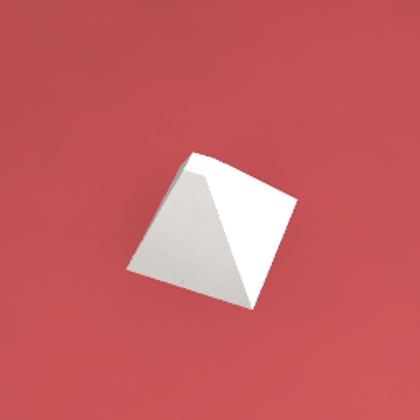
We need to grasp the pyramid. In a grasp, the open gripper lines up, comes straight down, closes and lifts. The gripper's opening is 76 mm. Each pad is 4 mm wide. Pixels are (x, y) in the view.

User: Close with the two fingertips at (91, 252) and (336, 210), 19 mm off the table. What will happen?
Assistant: It slips out of the fingers as they lift.
